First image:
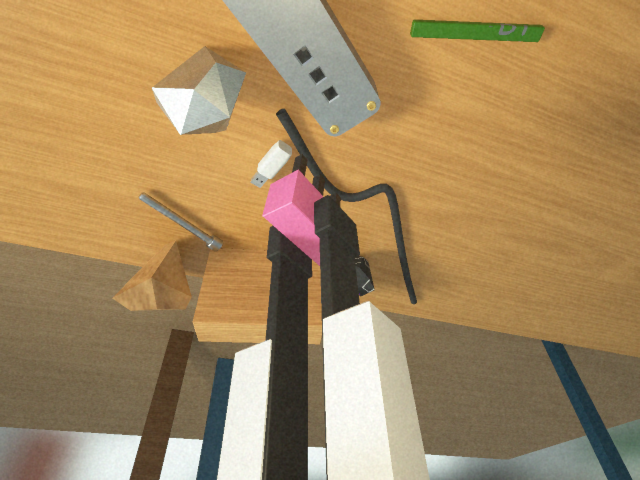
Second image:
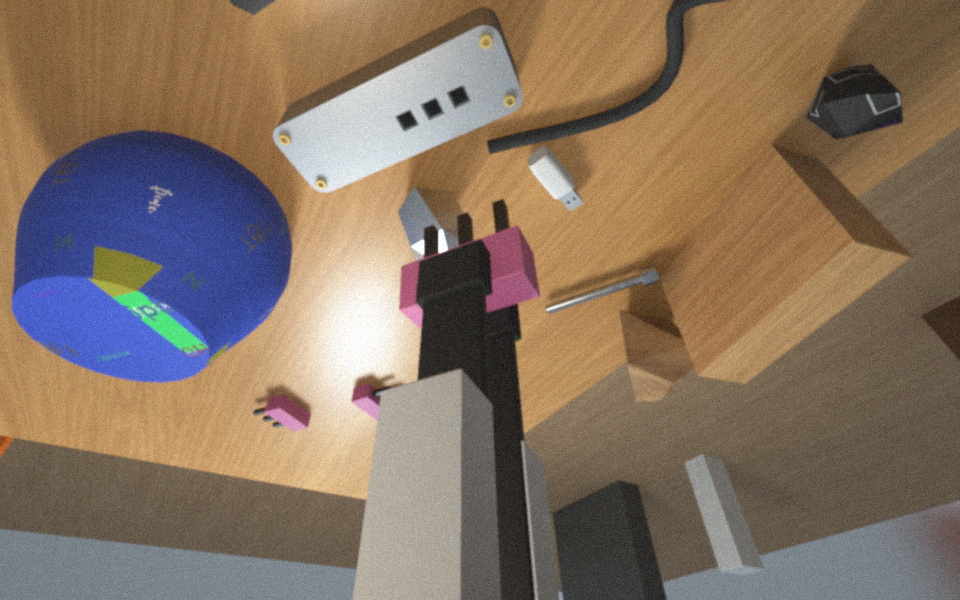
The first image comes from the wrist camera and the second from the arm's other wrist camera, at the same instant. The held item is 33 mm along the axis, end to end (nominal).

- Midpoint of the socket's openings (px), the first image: (317, 76)
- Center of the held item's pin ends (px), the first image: (319, 178)
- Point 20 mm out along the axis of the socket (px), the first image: (318, 93)
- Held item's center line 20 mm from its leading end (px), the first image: (314, 213)
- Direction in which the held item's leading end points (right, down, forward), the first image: [0.09, -0.77, 0.63]
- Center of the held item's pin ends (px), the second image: (464, 217)
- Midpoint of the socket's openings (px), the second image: (432, 109)
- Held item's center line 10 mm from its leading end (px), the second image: (466, 240)
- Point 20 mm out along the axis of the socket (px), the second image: (430, 133)
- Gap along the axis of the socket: 67.9 mm
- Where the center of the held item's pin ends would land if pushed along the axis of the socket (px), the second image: (464, 116)
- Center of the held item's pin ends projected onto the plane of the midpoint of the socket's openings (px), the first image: (316, 101)

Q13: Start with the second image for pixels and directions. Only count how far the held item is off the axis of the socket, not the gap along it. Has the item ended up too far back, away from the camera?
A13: Yes

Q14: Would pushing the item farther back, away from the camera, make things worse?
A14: Yes

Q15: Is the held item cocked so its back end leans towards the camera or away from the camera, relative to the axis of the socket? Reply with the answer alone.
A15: Away

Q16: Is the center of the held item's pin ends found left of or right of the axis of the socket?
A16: Right

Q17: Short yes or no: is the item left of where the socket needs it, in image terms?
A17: No

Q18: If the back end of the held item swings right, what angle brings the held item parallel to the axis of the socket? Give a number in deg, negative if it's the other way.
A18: -3

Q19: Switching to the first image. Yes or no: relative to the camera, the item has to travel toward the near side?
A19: Yes

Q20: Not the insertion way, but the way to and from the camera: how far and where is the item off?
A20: 13.4 mm too far from the camera
